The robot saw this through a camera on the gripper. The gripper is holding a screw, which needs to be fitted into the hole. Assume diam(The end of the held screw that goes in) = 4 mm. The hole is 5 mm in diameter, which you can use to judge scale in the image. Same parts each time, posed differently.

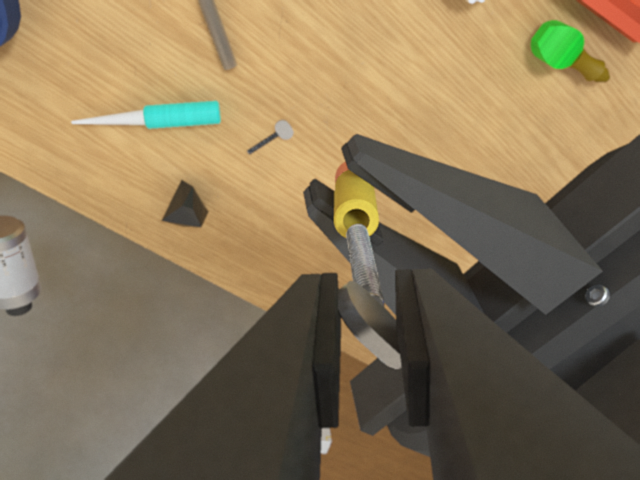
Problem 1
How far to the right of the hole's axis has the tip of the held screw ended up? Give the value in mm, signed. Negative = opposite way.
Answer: 0.0
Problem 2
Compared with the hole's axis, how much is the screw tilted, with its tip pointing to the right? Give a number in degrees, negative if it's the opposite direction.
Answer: -3
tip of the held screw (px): (357, 233)
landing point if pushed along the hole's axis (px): (356, 220)

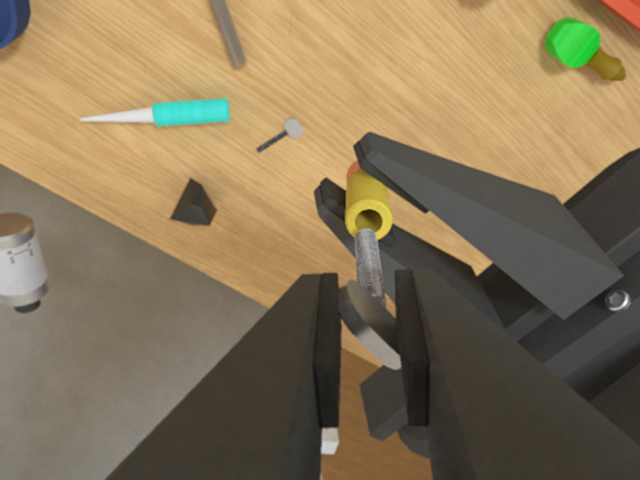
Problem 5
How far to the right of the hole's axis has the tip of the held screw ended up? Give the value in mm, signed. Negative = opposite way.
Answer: -0.7
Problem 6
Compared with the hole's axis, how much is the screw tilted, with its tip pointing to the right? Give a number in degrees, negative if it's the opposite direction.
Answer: -1
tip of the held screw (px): (365, 238)
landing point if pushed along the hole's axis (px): (365, 231)

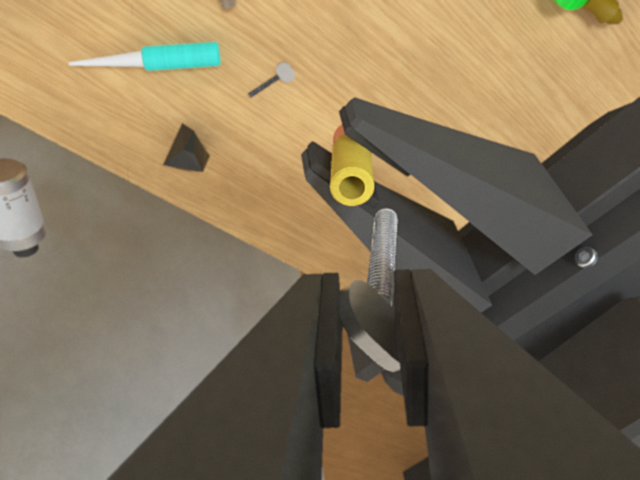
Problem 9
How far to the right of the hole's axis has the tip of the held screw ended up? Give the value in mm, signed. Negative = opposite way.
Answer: 5.8
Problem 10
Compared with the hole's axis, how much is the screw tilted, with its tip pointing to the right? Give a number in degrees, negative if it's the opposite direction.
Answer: 6
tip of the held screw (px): (386, 217)
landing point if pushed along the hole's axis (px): (382, 189)

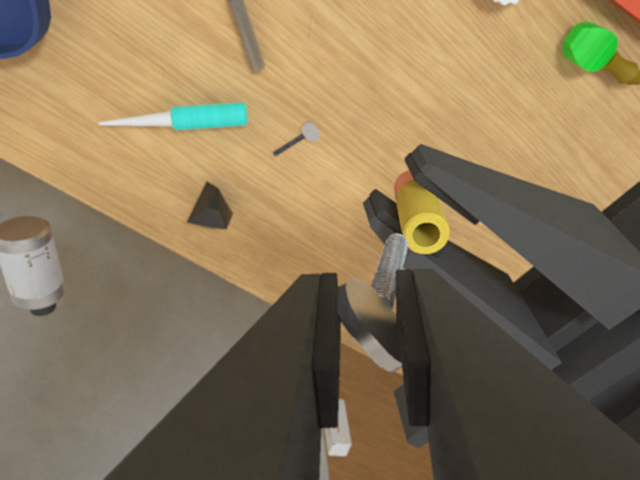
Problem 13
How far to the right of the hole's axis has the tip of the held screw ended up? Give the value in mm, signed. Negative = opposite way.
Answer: -5.4
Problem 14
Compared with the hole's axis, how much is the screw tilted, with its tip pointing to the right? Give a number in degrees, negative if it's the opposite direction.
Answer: 9
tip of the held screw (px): (397, 243)
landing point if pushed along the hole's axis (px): (395, 235)

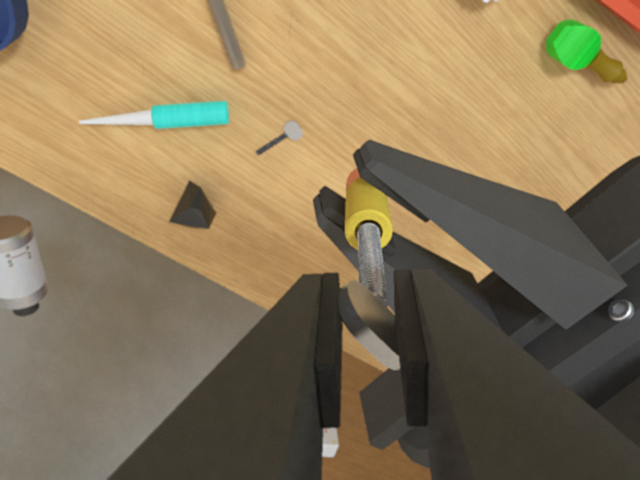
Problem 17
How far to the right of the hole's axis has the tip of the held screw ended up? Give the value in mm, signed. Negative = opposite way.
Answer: 0.0
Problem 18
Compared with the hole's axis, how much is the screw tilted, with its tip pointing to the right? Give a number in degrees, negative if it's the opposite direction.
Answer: 0
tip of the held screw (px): (368, 232)
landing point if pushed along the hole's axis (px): (368, 232)

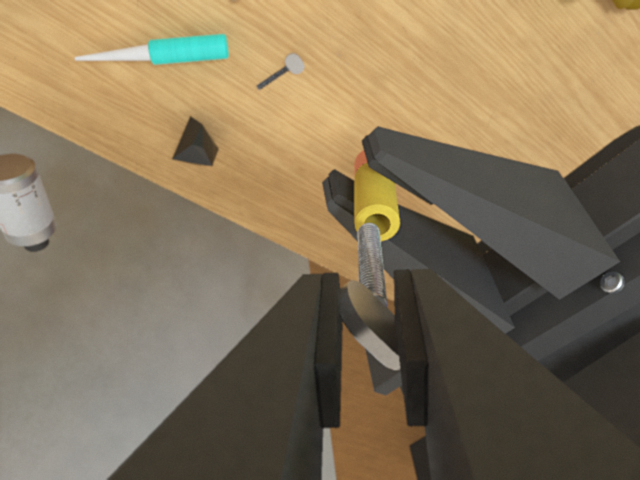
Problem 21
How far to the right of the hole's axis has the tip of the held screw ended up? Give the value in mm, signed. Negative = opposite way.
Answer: -1.6
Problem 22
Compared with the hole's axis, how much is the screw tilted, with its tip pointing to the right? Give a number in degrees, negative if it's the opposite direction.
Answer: -1
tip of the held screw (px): (368, 232)
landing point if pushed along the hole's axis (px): (367, 216)
